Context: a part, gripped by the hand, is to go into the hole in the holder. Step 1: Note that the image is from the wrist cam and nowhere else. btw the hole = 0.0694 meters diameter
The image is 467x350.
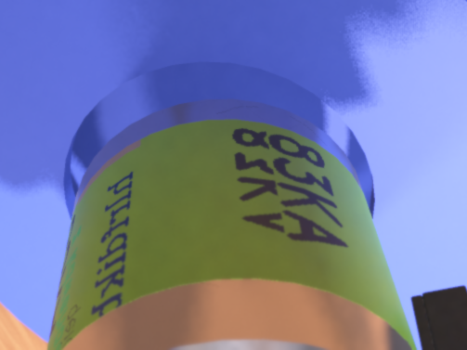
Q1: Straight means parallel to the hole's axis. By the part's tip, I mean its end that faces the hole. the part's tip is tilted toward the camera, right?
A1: yes
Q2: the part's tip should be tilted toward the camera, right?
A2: no
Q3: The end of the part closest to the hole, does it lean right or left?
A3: It leans left.
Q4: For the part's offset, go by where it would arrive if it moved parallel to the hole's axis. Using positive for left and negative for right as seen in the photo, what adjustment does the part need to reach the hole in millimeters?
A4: +1.1 mm
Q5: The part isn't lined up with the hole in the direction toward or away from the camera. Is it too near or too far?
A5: Too near
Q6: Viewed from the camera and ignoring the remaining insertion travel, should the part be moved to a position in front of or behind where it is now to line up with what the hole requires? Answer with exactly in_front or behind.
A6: behind
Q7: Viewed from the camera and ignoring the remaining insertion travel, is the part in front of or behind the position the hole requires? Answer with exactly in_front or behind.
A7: in_front
